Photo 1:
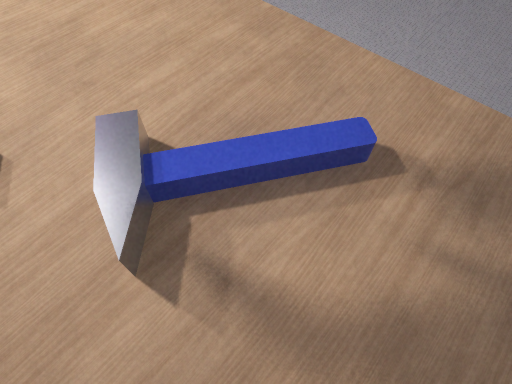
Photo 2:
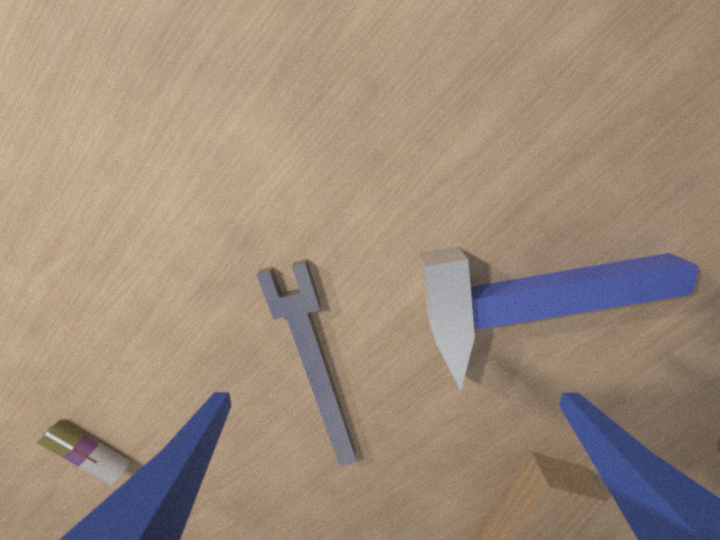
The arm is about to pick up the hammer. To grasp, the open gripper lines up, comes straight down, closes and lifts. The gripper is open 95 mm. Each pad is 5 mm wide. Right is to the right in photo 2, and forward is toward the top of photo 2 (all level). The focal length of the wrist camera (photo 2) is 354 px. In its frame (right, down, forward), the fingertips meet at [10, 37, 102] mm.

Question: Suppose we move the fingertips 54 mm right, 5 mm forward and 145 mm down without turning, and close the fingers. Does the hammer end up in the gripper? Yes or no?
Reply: No

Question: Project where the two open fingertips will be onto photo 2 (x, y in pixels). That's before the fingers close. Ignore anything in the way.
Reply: [385, 235] and [529, 235]
